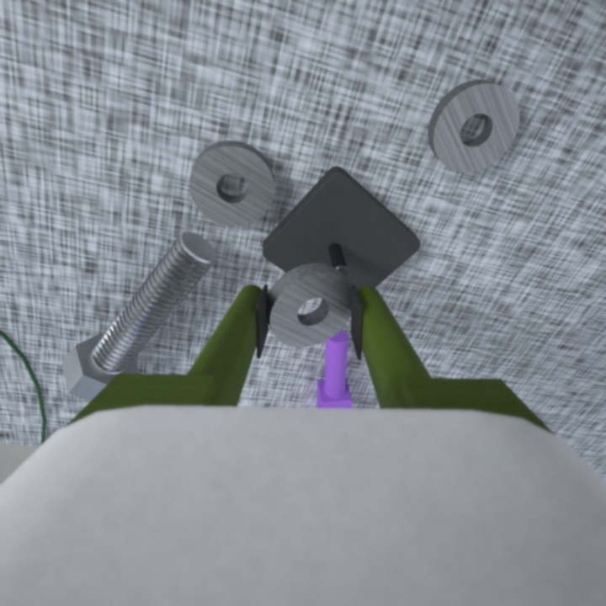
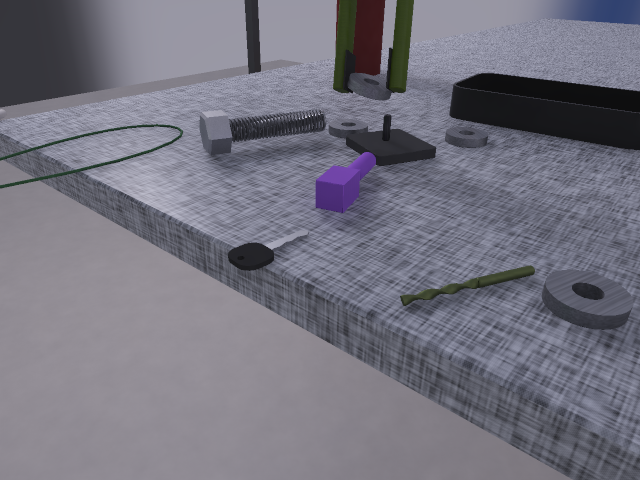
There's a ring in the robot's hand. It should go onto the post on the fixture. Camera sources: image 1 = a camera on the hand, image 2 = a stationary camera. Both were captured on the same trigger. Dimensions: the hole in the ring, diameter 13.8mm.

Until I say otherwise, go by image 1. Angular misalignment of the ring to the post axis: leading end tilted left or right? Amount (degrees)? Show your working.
Leading end at (306, 300)
10 mm back along its center line: (315, 315)
If it were straight, that would be at (309, 316)
The difference has a component of 6.5 px right
At about 2.52 px/mm, that's 6.5 / 2.52 = 2.6 mm
Its tail end leans asin(2.6 / 10) = 15° that way, so its leading end points left
Final answer: Left, 15°
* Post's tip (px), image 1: (341, 272)
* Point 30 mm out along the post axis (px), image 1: (353, 314)
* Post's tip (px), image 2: (387, 115)
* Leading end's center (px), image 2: (368, 91)
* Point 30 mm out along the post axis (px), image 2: (390, 77)
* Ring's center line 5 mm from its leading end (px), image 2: (370, 85)
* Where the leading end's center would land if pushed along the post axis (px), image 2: (367, 112)
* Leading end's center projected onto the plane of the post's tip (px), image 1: (303, 276)

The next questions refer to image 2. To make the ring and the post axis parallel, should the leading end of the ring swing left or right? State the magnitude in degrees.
Right, 15°

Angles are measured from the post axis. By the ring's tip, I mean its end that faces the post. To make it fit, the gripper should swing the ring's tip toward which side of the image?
Right
